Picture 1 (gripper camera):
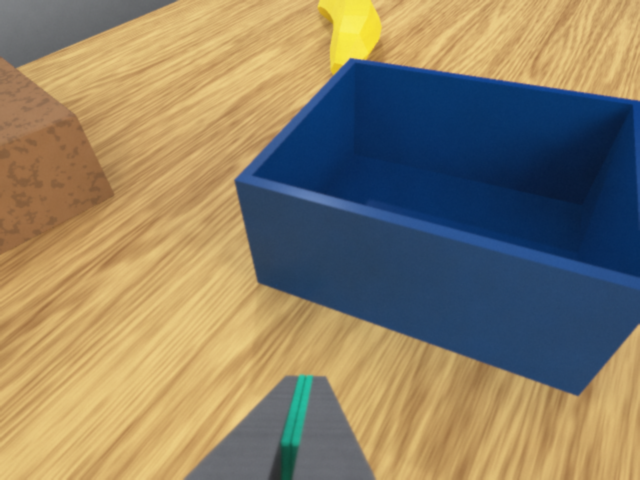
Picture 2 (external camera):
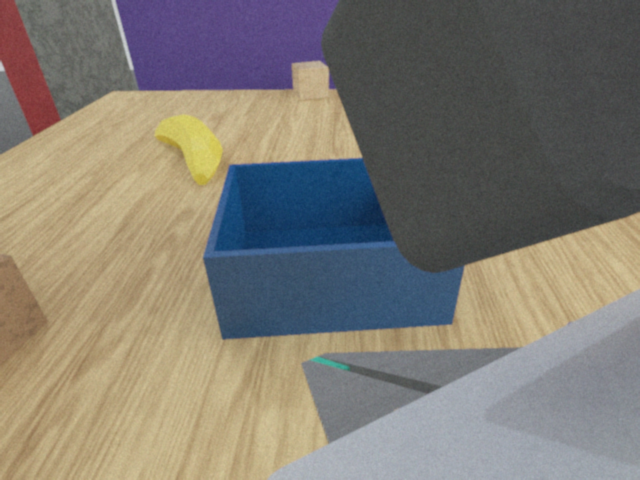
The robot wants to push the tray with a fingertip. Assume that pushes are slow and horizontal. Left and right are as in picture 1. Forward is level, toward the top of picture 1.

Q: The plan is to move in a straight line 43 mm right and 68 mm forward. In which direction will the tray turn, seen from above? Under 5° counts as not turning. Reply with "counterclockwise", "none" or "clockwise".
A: none

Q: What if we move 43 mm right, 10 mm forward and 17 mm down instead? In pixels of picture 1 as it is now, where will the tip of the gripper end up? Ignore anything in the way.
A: (457, 382)

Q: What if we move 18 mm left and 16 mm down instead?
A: (246, 420)
